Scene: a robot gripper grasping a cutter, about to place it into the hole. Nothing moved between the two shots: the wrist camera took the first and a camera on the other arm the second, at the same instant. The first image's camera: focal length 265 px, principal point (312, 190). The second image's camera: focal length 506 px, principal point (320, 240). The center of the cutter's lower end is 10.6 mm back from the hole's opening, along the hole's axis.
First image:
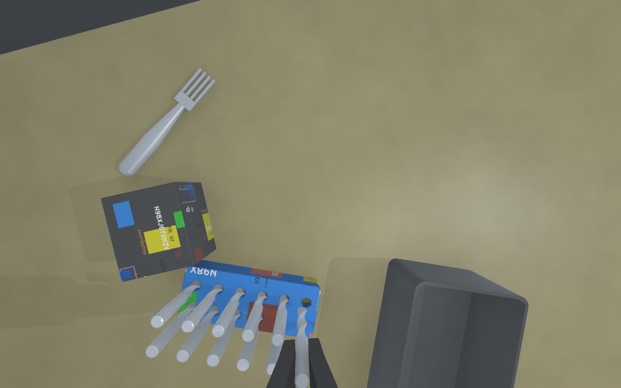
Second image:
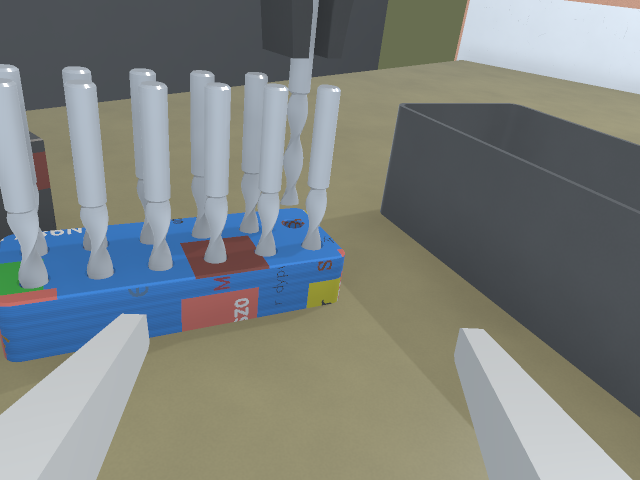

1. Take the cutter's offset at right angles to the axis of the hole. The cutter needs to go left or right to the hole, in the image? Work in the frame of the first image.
Right
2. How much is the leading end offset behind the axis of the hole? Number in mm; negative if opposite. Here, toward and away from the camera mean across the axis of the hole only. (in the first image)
0.9
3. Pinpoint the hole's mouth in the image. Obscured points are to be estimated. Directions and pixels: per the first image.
(306, 303)
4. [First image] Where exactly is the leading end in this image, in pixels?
(302, 309)
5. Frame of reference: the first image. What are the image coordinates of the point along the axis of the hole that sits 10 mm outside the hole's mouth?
(306, 308)
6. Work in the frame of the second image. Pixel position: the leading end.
(289, 203)
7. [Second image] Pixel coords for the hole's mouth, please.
(292, 223)
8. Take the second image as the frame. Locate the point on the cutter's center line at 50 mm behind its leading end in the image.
(299, 84)
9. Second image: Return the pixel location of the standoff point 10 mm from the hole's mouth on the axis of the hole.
(294, 202)
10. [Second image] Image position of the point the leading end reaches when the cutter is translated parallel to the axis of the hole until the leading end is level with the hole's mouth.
(287, 225)
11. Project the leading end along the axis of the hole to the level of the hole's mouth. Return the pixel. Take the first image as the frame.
(302, 304)
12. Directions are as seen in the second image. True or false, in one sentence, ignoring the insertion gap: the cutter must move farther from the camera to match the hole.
True, it must move farther from the camera.
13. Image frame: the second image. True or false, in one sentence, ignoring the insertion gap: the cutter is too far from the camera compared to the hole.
False, it is not too far from the camera.
